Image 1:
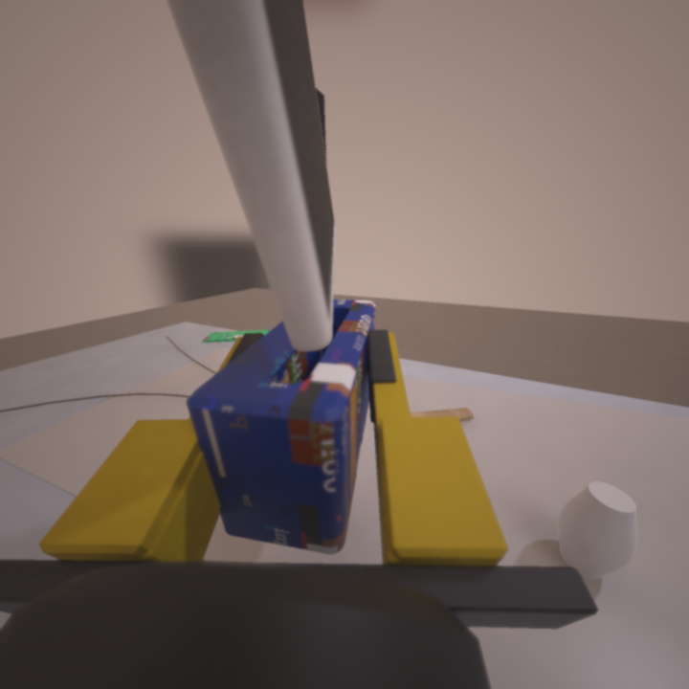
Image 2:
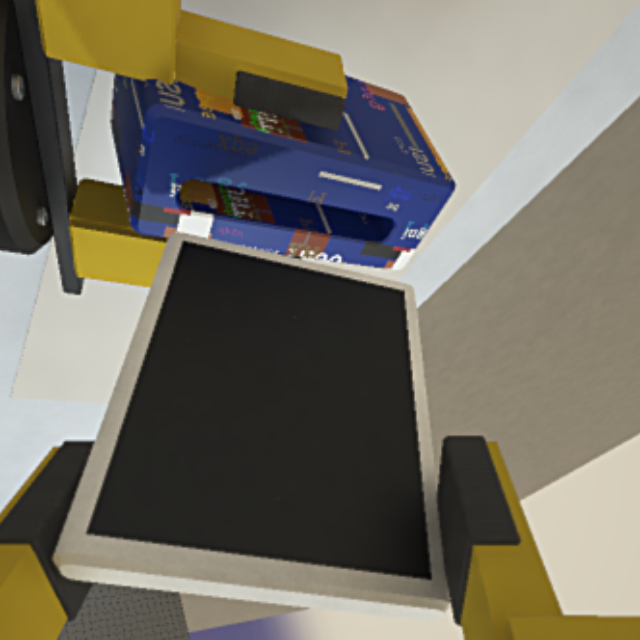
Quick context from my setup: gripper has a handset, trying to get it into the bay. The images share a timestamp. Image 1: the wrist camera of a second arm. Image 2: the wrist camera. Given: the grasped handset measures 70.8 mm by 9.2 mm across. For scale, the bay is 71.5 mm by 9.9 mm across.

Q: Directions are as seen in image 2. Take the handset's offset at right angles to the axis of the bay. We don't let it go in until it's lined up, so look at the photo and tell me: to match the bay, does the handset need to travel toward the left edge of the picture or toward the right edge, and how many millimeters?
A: Toward the right edge, 5.9 mm
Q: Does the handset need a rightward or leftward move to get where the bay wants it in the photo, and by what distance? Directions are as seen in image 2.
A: Rightward, 5.9 mm
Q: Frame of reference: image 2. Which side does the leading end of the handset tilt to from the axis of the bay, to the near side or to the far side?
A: Far side
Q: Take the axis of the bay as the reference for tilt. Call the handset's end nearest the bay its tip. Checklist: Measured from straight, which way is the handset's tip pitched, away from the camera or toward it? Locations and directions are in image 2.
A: The tip is pitched 16° away from the camera.
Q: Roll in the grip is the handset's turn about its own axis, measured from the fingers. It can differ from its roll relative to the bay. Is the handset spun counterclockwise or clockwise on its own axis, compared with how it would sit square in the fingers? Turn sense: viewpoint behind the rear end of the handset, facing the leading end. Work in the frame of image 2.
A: Clockwise
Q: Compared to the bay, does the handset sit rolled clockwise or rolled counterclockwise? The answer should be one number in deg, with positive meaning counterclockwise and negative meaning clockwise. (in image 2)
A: 10
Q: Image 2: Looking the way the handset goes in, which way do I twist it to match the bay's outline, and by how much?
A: Clockwise, 10°
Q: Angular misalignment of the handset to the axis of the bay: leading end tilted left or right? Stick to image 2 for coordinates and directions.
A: Right
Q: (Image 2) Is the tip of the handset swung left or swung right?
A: It's swung right.
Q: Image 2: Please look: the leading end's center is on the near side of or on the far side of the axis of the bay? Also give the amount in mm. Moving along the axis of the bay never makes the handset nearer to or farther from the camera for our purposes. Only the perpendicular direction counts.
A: Near side, 2.1 mm
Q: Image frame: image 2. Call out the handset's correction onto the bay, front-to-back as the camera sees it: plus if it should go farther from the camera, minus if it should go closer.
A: +2.1 mm
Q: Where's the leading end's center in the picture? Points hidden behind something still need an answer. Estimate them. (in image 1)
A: (320, 274)
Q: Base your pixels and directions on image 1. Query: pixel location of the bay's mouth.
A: (322, 331)
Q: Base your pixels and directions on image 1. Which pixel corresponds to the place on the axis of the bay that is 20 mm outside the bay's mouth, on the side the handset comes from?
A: (319, 276)
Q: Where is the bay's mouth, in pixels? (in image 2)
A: (296, 216)
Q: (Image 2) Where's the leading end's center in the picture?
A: (295, 269)
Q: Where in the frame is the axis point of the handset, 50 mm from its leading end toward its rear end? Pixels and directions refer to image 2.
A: (282, 398)
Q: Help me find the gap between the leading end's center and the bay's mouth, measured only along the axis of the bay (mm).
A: 21.5 mm
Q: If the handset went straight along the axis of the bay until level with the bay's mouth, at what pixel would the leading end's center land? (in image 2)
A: (276, 218)
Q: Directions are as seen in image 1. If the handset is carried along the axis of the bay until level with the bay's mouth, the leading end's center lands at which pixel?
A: (323, 337)
